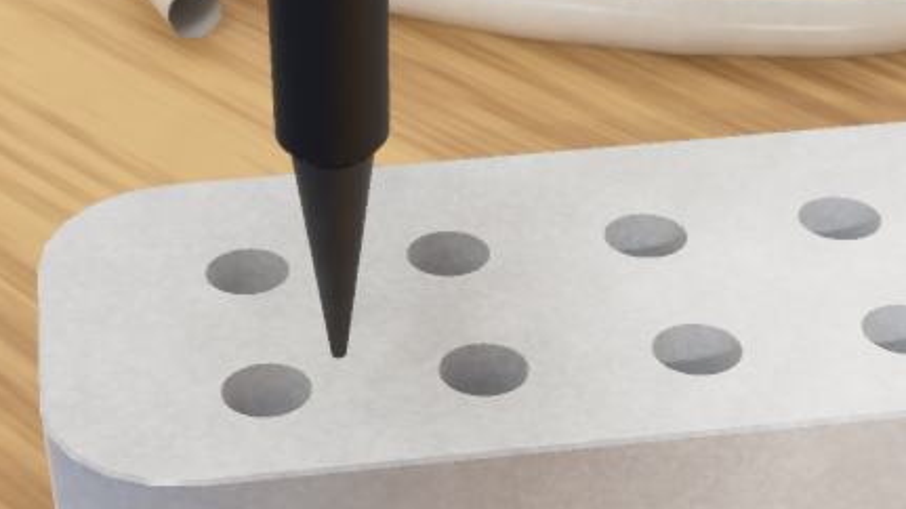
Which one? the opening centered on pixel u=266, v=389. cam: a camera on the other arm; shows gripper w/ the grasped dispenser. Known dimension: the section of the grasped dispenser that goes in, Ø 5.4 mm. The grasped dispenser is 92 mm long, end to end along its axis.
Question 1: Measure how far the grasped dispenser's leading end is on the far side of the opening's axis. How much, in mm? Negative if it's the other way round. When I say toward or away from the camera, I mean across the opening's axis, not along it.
-3.8
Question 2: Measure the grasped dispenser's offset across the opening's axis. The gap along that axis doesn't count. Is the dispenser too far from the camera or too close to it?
Too close to the camera, by 3.8 mm.
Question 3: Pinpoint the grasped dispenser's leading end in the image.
[338, 353]
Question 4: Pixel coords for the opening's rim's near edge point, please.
[267, 417]
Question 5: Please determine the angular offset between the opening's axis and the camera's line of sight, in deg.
54
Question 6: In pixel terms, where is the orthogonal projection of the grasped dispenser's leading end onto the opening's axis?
[262, 325]
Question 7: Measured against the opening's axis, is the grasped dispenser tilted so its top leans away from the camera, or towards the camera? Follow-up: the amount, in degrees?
8 deg towards
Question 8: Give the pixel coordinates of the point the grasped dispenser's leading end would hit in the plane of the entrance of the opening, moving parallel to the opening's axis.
[341, 418]
